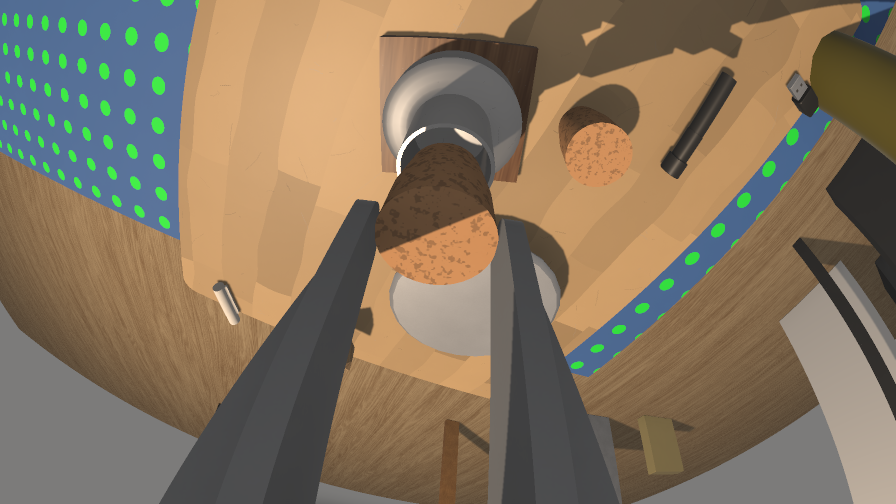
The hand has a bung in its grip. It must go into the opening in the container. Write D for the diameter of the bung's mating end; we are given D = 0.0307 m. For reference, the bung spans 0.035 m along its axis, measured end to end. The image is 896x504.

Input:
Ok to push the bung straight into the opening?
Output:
Yes. It's lined up and straight, so guide it straight in.
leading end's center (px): (444, 176)
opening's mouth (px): (445, 169)
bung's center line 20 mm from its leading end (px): (440, 208)
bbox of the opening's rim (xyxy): [400, 127, 491, 207]
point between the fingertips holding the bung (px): (437, 224)
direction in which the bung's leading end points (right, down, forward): [0.06, -0.65, 0.76]
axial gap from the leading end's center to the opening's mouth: 4.0 mm
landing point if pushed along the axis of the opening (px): (445, 170)
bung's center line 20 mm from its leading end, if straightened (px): (440, 208)
